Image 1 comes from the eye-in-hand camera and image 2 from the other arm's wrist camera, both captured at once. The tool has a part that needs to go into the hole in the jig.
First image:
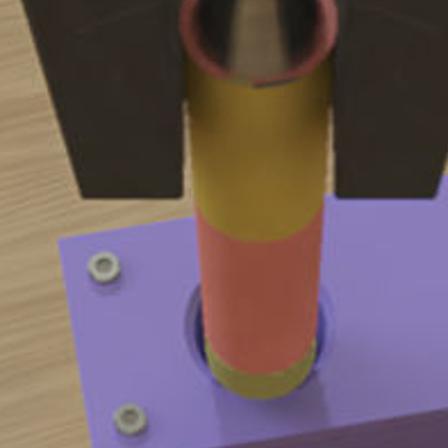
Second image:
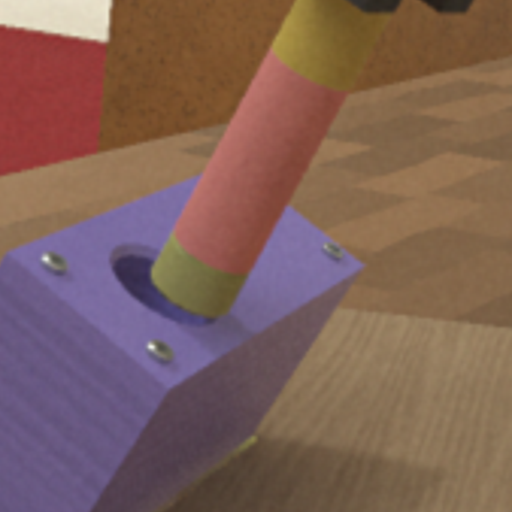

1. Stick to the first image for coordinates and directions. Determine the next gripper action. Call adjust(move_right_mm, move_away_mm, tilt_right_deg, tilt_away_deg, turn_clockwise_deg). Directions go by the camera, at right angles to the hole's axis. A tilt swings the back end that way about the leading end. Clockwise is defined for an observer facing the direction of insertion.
adjust(-0.1, 4.4, 1, -4, 0)
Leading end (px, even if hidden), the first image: (260, 352)
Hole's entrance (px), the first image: (260, 325)
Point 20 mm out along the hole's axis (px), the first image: (262, 263)
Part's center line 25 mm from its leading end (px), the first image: (260, 261)
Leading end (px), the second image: (188, 294)
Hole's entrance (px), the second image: (165, 284)
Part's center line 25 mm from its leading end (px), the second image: (260, 161)
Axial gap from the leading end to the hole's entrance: 1.5 mm
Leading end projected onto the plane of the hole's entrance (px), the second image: (183, 302)
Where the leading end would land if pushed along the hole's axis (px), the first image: (260, 356)
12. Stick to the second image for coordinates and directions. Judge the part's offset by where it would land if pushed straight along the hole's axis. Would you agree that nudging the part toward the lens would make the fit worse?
Yes
